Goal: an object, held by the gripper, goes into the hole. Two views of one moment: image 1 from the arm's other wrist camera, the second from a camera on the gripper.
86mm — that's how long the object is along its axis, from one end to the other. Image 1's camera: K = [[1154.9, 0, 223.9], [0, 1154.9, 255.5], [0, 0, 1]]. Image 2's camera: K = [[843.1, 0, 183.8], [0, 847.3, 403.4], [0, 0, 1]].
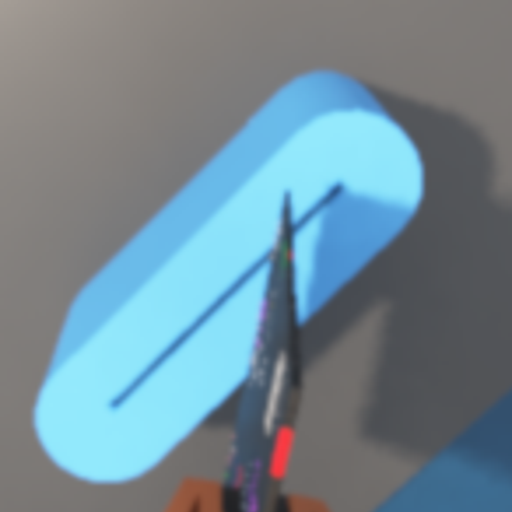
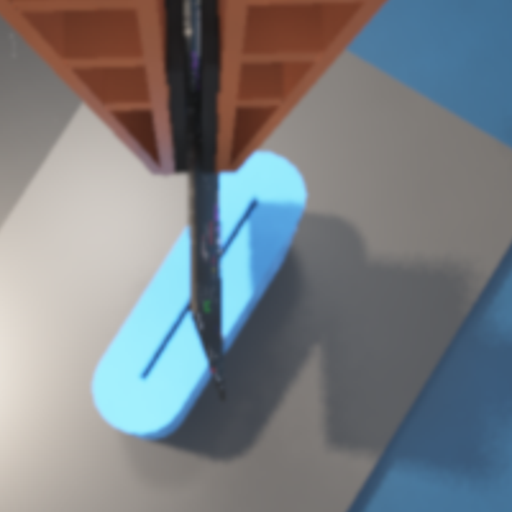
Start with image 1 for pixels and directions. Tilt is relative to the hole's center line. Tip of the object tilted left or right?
Right

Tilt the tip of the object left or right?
Left

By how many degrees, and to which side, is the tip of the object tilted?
3° to the right

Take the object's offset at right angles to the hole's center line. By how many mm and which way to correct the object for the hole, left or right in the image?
3.7 mm left

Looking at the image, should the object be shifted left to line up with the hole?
Yes

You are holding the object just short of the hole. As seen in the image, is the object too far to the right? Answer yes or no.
Yes

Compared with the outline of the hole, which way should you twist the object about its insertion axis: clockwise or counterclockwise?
Twist it clockwise.

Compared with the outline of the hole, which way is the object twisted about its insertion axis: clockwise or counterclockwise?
It's twisted counterclockwise.

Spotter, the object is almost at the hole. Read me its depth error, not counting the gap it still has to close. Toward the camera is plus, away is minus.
-4.3 mm

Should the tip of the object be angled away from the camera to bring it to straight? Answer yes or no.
no
